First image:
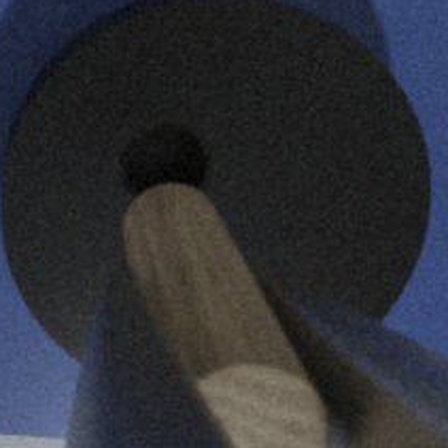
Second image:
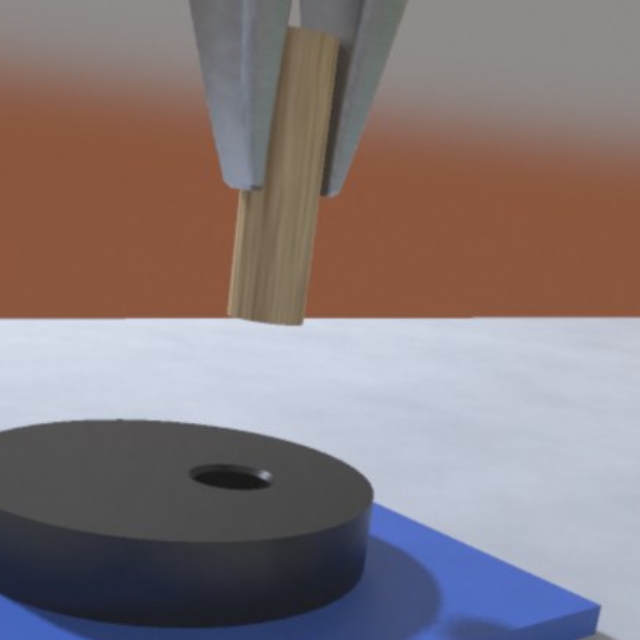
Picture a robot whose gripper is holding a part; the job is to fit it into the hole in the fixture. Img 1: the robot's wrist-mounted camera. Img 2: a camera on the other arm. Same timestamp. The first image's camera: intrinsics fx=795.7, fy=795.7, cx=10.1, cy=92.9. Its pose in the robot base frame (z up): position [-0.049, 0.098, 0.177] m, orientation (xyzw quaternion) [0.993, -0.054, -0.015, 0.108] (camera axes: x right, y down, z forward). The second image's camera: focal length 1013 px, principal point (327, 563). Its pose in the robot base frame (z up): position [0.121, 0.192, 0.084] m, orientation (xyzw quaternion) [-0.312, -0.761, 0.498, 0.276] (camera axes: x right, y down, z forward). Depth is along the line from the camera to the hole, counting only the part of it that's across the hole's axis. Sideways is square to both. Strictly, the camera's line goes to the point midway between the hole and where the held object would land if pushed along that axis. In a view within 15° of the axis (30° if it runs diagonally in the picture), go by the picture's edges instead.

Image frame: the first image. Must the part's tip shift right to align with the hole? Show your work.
Tip at (171, 229), hole at (167, 168)
Gap along the axis ≈ 32.9 mm
Pushed straight in, it lands at (142, 166)
Its miss has a component of 21.9 px left
Scale that way ≈ 5.01 px/mm
Offset = 21.9 / 5.01 = 4.4 mm
=> Yes
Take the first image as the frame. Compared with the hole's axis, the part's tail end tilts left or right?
Left
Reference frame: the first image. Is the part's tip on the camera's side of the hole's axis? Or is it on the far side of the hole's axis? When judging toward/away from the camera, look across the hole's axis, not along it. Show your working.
The first image: tip at (171, 229), hole at (167, 168)
The second image: tip at (265, 319), hole at (232, 476)
Let g be the gap along the axis, d the offset away from the first image's camera, and s the offset to the right in the first image
s ≈ -4.4 mm
In the first image it looks 8.9 mm out along the axis: 0.35 g + 0.94 d + 0.04 s = 8.9
In the second image it looks 32.5 mm out along the axis: 0.96 g + 0.11 d - 0.26 s = 32.5
Solving: g = 33.0 mm, d = -2.6 mm
=> Camera's side
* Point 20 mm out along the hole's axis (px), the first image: (187, 203)
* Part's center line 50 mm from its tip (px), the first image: (242, 421)
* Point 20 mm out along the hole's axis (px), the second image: (239, 383)
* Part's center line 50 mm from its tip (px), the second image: (296, 48)
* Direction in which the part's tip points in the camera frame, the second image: [-0.14, 0.93, 0.33]
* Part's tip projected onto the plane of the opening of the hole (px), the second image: (251, 474)
